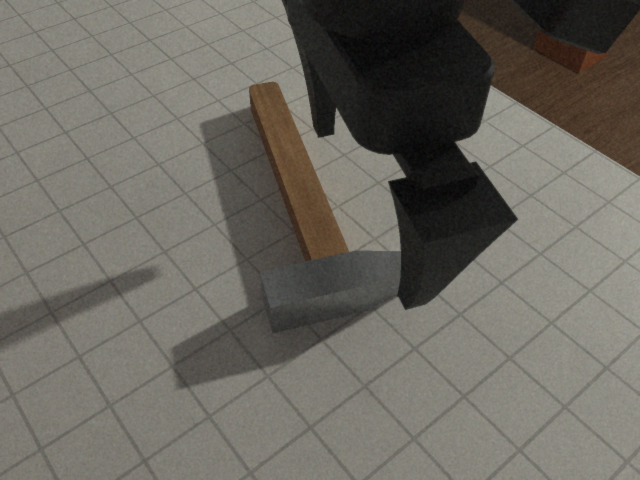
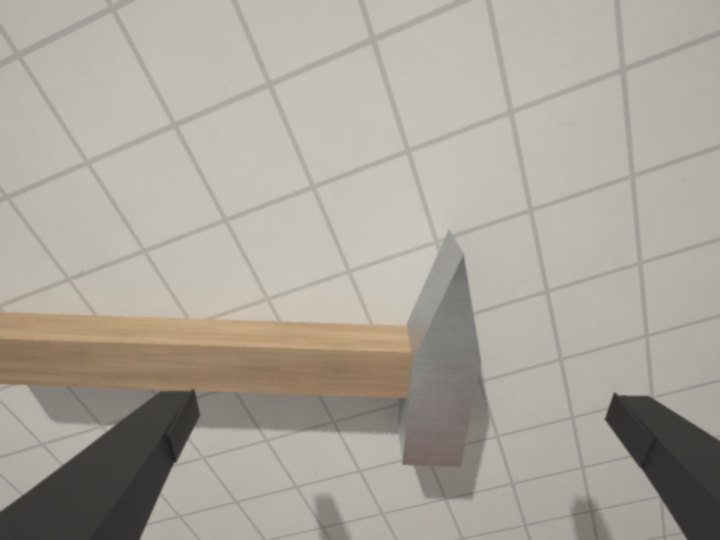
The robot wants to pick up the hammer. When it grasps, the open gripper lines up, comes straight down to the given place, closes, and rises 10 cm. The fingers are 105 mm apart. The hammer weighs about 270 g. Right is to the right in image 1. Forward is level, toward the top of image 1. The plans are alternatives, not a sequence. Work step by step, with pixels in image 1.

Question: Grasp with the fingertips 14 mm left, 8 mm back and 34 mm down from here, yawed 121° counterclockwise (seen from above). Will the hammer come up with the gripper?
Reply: Open fingertips: (256, 331) and (392, 206)
Their height above the table: 12 mm
Way in: clear.
The fingers overlap it by 10 mm from their tips.
Width at the pads: 58 mm
Once gripped, the pads press on it about 15° from head-on.
Weight: about 270 g
Center of mass: (328, 272), 11 mm horizontally from the middle of where it's gripped
The pads can hold that.
Answer: Yes

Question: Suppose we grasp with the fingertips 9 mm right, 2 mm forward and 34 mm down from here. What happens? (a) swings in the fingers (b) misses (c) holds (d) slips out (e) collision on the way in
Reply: Open fingertips: (340, 181) and (416, 333)
Their height above the table: 12 mm
Way in: clear.
The fingers overlap it by 10 mm from their tips.
Width at the pads: 14 mm
Once gripped, the pads press on it about 15° from head-on.
Weight: about 270 g
Center of mass: (328, 272), 28 mm horizontally from the middle of where it's gripped
The pads can hold that.
Answer: c

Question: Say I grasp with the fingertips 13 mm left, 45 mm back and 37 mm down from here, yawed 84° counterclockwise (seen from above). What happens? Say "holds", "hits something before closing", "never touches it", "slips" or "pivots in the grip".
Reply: Open fingertips: (219, 351) and (440, 312)
Their height above the table: 9 mm
Way in: clear.
Between the pads: nothing. They close 6 mm to the side of it.
Answer: never touches it

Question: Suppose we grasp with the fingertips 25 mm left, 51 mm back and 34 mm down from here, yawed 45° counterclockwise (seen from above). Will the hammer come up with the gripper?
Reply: Open fingertips: (209, 295) and (416, 386)
Their height above the table: 12 mm
Way in: clear.
The fingers overlap it by 10 mm from their tips.
They only catch its edge, so the first finger pushes it aside.
Answer: No.
